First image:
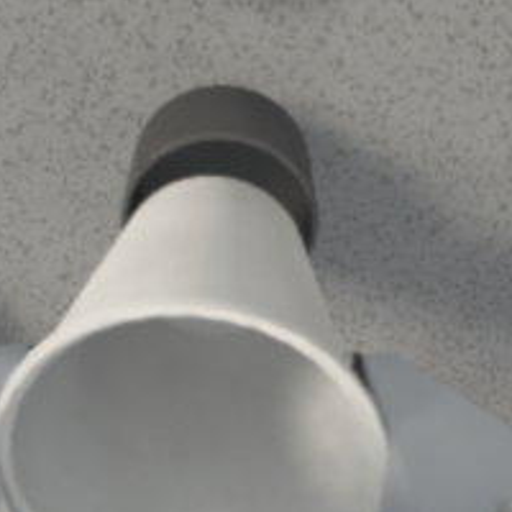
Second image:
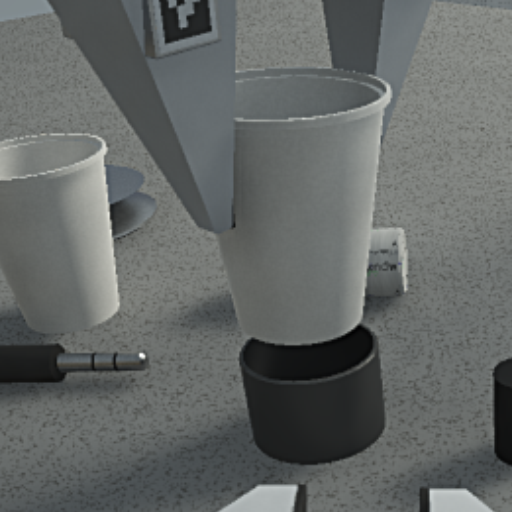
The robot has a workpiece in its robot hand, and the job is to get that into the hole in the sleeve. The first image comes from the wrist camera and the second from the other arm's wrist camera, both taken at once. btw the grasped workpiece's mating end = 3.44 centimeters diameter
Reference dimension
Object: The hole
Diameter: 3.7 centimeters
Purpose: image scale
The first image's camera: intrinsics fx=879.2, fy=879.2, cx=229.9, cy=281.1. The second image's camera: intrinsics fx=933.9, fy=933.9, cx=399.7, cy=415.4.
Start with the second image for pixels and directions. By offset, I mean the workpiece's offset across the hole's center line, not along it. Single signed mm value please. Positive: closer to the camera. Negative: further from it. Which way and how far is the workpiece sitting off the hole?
-2.5

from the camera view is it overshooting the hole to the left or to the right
to the left

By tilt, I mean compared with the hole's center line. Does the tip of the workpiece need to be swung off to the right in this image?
Yes.

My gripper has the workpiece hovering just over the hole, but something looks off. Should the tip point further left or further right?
Further right.

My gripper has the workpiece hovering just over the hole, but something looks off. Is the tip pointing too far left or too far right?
Too far left.
